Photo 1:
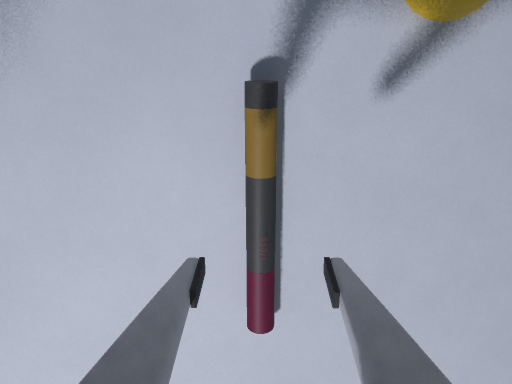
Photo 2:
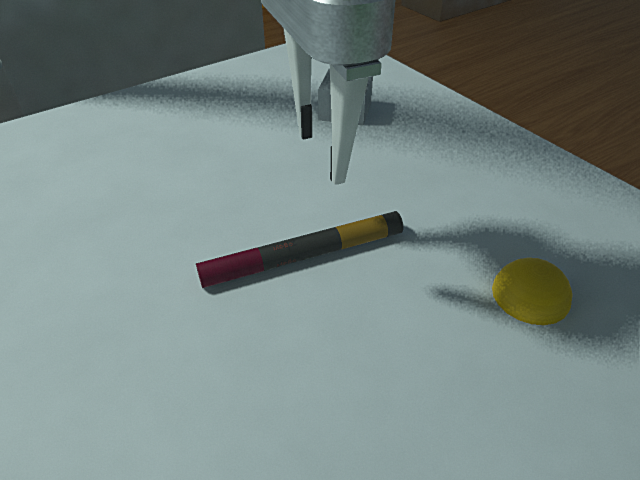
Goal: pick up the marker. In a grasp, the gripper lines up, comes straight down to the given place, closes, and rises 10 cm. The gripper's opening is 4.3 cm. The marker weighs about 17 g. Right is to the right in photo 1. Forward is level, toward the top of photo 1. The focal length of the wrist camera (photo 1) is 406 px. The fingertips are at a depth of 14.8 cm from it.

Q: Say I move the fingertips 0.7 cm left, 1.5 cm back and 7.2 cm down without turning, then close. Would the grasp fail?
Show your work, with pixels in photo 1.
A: Open fingertips: [211, 219] and [290, 219]
Their height above the table: 0.5 cm
Way in: clear.
The fingers overlap it by 1.1 cm from their tips.
Width at the pads: 1.5 cm
Once gripped, the pads press on it head-on.
Weight: about 17 g
Center of mass: [260, 217], 0.3 cm horizontally from the middle of where it's gripped
The pads can hold that.
Answer: No
